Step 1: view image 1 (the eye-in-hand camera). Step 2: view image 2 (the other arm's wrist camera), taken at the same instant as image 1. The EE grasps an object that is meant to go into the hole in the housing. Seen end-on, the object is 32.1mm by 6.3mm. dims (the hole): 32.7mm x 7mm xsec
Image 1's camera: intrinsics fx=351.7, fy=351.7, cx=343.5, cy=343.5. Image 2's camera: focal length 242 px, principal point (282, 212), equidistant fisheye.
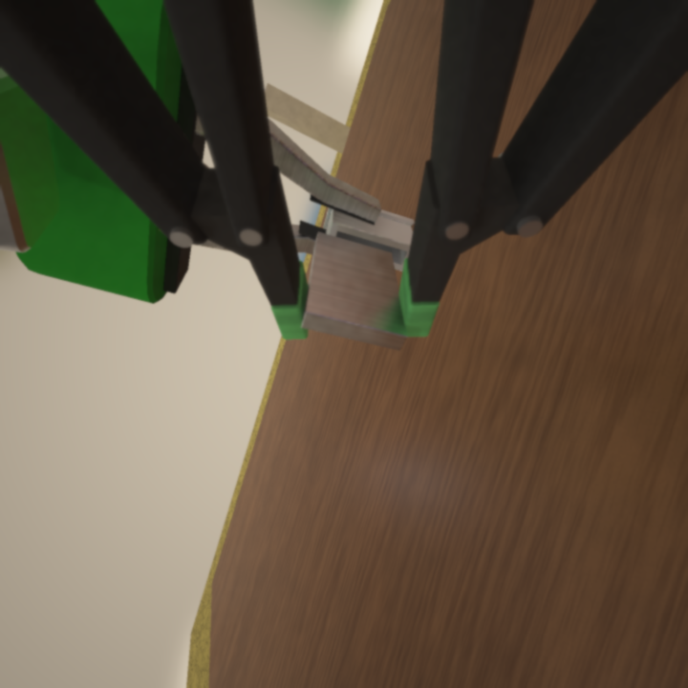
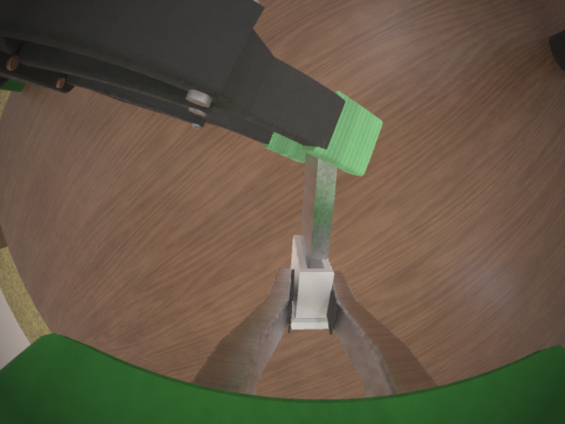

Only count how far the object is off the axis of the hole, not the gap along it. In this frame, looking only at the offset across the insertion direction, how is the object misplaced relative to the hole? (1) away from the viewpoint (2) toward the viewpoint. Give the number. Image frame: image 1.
2

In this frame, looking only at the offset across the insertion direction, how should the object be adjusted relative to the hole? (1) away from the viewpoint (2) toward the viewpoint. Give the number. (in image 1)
1

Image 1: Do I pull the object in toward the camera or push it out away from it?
Push it out away from the camera, 4.4 mm.

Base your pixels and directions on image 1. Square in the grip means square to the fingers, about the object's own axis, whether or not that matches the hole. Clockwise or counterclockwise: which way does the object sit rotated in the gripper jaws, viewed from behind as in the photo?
Clockwise

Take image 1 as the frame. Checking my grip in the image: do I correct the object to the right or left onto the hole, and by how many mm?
Right, 7.4 mm

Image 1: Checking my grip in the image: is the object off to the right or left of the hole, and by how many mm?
Left, 7.4 mm

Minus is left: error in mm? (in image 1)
-7.4 mm
